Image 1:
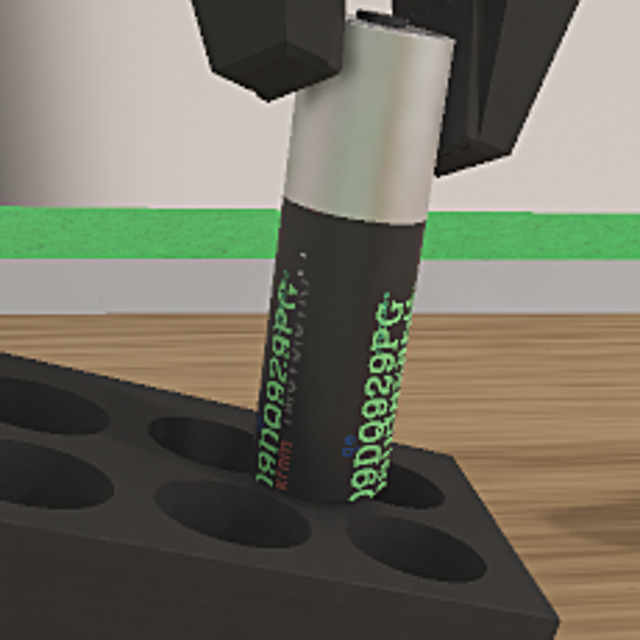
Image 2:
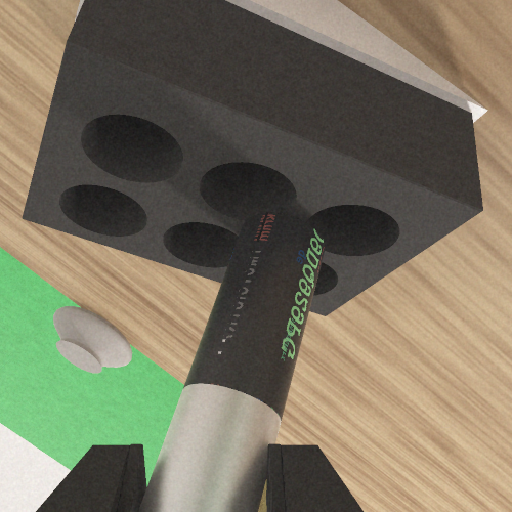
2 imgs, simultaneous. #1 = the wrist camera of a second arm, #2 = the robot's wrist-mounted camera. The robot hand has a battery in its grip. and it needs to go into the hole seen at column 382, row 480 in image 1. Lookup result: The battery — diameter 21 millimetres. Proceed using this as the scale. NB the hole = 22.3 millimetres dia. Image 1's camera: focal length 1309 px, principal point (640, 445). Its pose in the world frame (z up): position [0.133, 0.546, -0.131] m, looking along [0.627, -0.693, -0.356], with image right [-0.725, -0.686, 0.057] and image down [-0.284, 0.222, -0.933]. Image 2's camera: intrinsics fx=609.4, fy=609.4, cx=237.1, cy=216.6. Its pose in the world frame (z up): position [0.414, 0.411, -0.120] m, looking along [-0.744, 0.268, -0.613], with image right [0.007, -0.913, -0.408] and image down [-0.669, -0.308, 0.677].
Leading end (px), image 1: (318, 476)
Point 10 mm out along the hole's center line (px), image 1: (400, 426)
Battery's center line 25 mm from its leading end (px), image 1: (339, 326)
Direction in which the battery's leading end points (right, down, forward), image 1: [-0.21, 0.93, 0.32]
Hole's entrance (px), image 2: (351, 231)
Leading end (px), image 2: (283, 239)
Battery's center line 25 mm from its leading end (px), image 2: (255, 327)
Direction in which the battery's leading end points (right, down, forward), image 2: [0.29, -0.76, 0.58]
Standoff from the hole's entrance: 1.7 mm
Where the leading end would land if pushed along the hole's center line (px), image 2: (283, 233)
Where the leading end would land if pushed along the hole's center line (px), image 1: (315, 486)
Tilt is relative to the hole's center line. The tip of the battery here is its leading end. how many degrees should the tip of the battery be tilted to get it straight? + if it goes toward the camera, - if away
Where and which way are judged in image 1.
+4°
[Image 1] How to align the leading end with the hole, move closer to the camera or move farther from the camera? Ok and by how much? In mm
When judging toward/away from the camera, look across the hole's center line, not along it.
13.2 mm farther
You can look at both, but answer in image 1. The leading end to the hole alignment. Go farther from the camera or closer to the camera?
Farther
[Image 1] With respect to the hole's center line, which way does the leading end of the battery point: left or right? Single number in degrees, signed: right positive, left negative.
+9
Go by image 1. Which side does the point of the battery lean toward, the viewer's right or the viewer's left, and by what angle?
The viewer's right, 9°
